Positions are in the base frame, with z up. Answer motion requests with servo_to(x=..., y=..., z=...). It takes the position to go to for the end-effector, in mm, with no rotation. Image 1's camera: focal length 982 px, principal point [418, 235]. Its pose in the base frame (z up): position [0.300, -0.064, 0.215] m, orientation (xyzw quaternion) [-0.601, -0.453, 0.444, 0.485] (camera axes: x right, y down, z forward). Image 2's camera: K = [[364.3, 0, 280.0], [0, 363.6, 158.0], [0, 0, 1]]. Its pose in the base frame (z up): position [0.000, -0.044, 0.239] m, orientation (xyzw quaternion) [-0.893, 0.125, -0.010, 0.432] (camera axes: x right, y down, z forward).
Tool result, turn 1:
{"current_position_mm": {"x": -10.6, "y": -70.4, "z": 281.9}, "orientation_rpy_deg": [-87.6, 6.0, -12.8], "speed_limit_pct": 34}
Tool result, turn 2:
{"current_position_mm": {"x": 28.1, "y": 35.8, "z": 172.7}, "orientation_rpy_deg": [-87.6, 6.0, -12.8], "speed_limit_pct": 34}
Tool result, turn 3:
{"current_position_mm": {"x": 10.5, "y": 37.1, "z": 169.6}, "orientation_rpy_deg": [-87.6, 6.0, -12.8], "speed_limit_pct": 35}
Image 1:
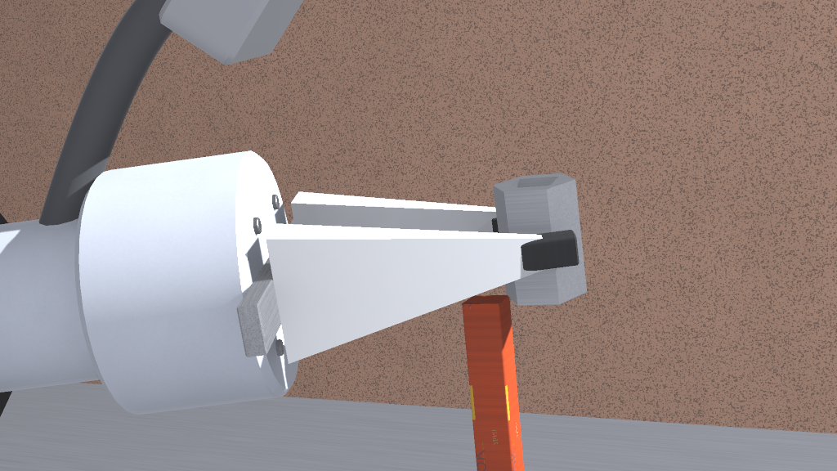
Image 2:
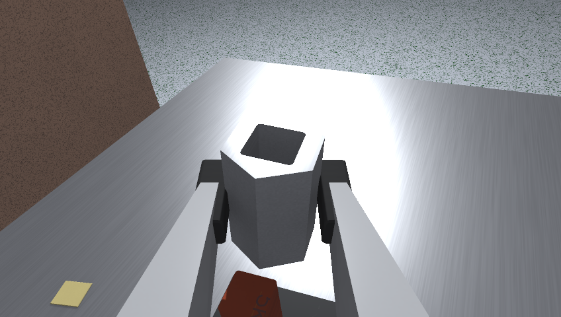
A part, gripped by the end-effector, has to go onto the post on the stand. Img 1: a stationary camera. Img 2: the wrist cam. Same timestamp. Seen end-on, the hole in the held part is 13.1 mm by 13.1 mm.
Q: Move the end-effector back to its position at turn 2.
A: servo_to(x=28.1, y=35.8, z=172.7)

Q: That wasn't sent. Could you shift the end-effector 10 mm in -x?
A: servo_to(x=0.5, y=37.1, z=169.6)
